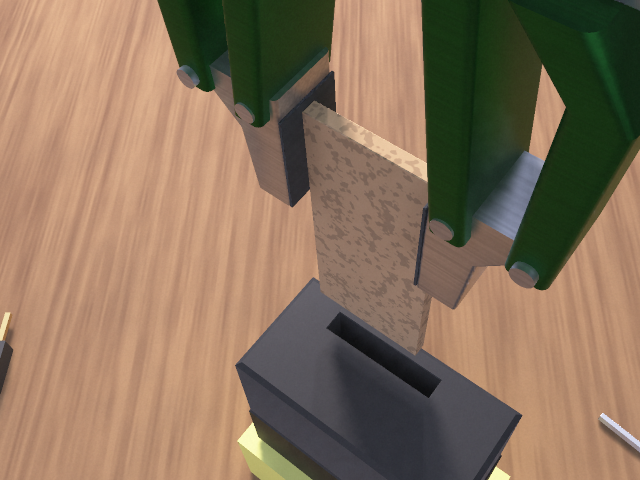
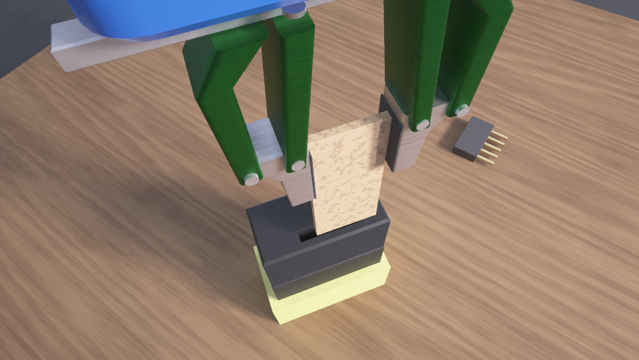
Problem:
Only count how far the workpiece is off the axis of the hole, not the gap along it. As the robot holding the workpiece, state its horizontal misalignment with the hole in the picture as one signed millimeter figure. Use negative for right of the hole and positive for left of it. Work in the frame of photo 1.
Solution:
+4 mm
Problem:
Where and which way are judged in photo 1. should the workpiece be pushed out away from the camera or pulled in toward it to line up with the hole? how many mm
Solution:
pulled in toward the camera, 7 mm
